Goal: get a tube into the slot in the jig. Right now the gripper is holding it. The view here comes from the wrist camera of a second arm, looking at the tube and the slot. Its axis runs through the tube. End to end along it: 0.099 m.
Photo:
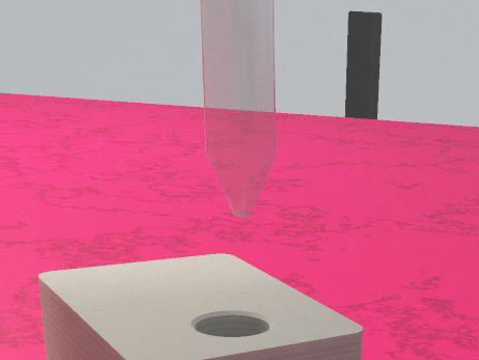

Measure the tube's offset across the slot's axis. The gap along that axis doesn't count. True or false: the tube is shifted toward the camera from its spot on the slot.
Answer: True
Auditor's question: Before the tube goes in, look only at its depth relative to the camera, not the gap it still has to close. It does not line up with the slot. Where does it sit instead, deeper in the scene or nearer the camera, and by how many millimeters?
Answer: Nearer the camera, 3.2 mm
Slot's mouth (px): [232, 323]
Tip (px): [242, 214]
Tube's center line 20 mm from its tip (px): [240, 129]
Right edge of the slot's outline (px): [269, 323]
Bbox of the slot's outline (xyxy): [194, 311, 269, 335]
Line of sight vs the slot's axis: 71°
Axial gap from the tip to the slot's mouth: 28.8 mm
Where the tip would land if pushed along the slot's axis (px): [243, 327]
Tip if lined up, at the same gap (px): [230, 211]
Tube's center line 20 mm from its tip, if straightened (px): [241, 129]
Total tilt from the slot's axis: 3°
